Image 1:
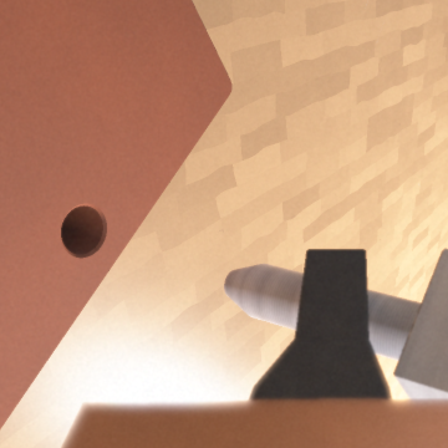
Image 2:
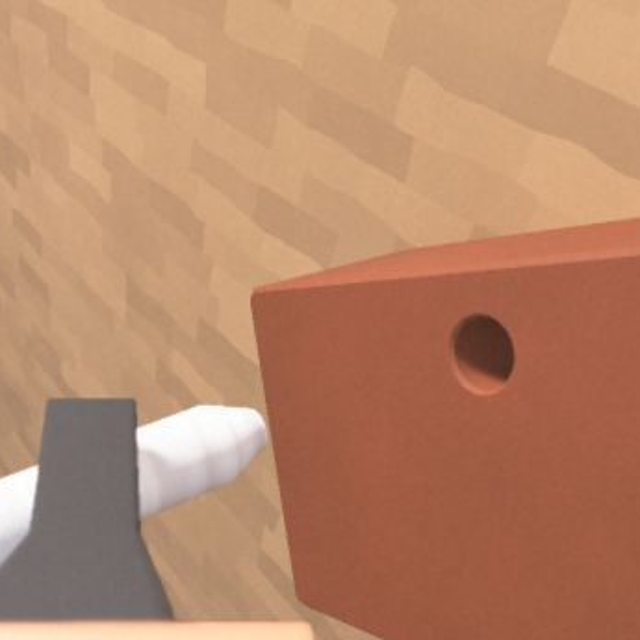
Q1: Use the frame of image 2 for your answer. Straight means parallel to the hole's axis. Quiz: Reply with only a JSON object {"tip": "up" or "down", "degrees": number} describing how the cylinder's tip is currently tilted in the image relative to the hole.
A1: {"tip": "up", "degrees": 3}

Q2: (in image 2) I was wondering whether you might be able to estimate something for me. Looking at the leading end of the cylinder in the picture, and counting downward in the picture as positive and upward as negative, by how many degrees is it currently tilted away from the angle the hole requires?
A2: -3°

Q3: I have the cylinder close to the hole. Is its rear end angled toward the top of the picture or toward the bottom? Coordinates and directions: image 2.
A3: Bottom

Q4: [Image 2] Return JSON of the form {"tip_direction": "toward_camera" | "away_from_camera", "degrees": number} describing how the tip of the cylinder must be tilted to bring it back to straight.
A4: {"tip_direction": "away_from_camera", "degrees": 3}

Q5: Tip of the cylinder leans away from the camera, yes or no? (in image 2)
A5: No
